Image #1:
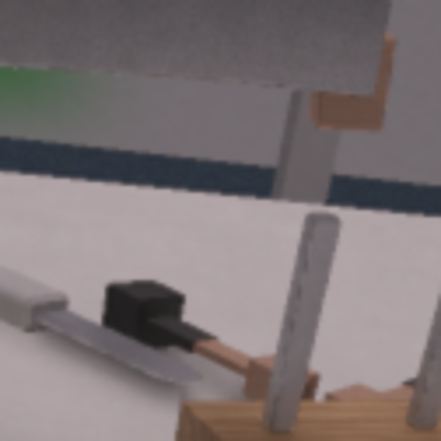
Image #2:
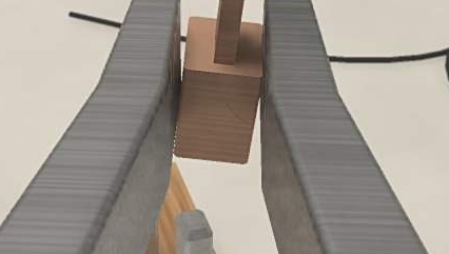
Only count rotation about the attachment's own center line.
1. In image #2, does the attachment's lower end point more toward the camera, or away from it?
Away
